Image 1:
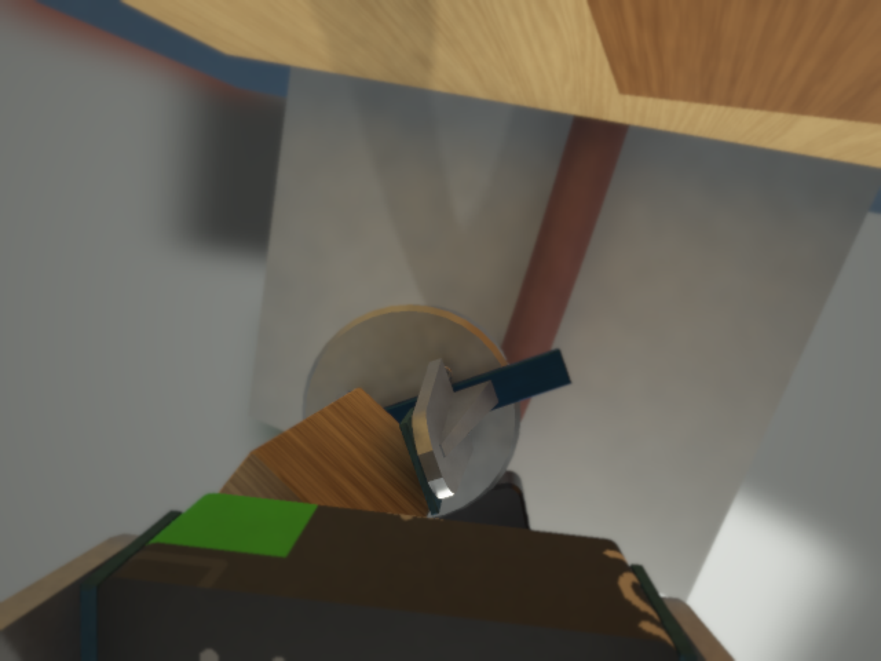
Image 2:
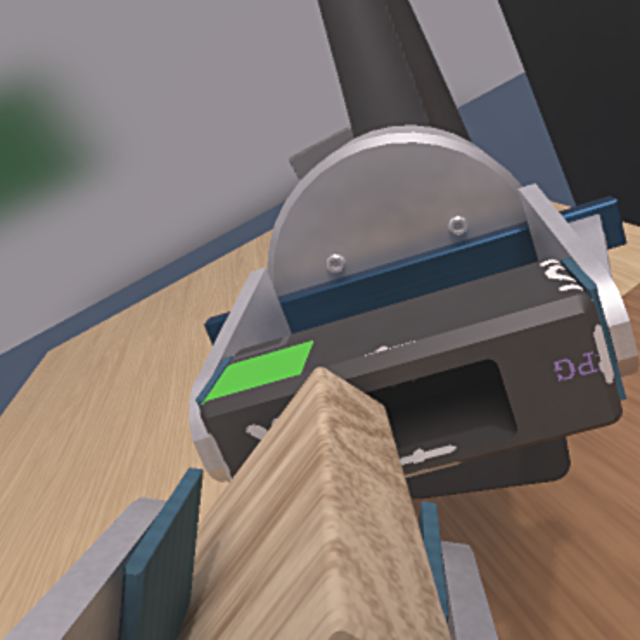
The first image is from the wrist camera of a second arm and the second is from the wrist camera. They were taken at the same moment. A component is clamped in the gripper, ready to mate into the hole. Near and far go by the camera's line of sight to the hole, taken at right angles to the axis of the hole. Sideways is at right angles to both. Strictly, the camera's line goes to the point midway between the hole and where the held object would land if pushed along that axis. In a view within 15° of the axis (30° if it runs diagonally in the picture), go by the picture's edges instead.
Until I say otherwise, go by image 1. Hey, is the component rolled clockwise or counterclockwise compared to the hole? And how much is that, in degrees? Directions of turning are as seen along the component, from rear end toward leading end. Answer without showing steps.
34.5 degrees counterclockwise
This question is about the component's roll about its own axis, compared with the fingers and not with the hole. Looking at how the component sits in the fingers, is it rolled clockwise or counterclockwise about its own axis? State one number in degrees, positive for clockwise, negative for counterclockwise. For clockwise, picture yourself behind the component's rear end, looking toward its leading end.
29.0
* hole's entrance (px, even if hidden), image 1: x=398, y=568
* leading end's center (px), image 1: x=300, y=540
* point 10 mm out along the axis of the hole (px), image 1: x=406, y=531
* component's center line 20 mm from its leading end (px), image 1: x=351, y=485
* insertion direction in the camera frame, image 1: [-0.02, 0.15, -0.99]
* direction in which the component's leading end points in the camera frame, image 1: [-0.21, 0.14, -0.97]
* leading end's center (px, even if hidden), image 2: x=288, y=471
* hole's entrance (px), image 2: x=401, y=425
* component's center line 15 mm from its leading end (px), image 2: x=285, y=544
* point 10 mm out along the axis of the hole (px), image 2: x=400, y=466
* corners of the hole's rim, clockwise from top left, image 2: x=284, y=414, x=495, y=356, x=520, y=435, x=314, y=488
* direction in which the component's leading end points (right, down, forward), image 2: [-0.14, -0.18, 0.97]
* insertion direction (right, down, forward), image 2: [0.05, -0.23, 0.97]
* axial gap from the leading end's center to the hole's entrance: 5 mm
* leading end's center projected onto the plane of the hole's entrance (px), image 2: x=295, y=450
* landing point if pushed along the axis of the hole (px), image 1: x=288, y=559
